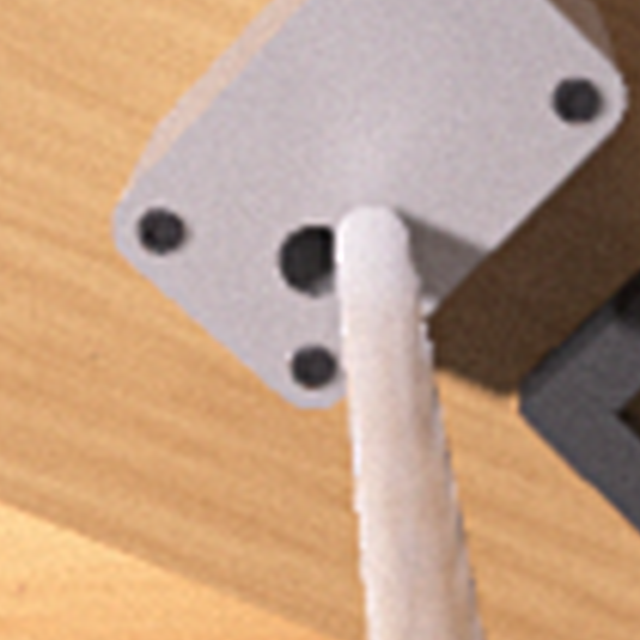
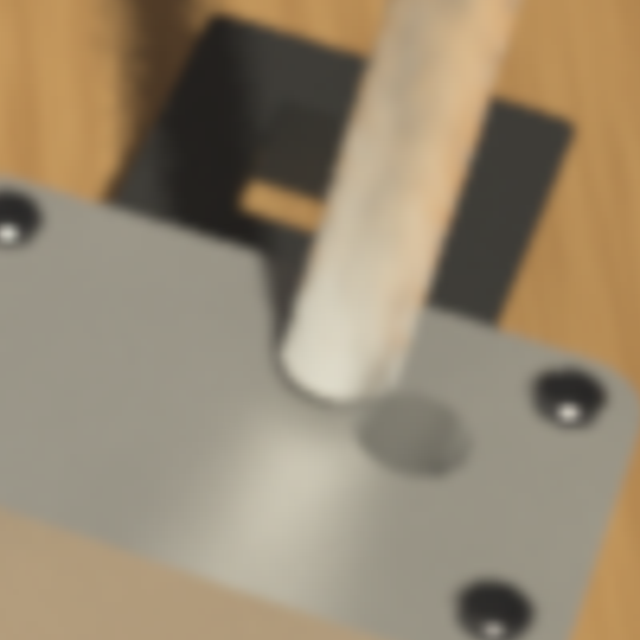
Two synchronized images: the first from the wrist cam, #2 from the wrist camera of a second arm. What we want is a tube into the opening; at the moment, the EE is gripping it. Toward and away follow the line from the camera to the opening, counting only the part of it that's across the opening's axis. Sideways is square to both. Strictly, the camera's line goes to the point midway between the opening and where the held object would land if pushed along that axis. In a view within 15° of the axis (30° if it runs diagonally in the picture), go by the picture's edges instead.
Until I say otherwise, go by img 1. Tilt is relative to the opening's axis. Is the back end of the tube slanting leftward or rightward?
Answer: It slants rightward.
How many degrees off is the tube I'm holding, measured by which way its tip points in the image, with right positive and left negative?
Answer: -4°
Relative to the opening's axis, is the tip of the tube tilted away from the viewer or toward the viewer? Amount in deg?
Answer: away, 1 deg
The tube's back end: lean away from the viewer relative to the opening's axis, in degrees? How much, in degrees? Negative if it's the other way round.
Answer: -1
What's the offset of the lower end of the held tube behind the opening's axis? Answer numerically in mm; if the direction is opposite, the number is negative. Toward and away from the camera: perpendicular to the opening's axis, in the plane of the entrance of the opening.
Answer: -3.9
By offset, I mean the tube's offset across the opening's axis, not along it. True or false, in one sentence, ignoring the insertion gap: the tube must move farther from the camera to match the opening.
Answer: True, it must move farther from the camera.
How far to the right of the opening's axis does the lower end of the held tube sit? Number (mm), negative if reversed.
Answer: 6.2
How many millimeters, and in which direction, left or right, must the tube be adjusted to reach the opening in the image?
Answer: 6.2 mm, left
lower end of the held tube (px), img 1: (372, 242)
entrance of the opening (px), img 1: (315, 261)
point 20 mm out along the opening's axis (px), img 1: (305, 315)
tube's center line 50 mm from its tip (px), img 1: (392, 391)
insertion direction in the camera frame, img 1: [-0.01, -0.42, 0.91]
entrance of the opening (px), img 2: (412, 434)
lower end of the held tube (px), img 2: (340, 362)
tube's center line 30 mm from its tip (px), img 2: (436, 55)
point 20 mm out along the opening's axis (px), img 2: (489, 249)
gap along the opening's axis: 2.1 mm
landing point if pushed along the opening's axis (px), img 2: (333, 381)
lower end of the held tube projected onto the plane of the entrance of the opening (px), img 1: (372, 237)
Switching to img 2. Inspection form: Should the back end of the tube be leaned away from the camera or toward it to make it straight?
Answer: The back end should be leaned 3° toward the camera.
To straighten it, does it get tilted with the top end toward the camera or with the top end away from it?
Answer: Top toward
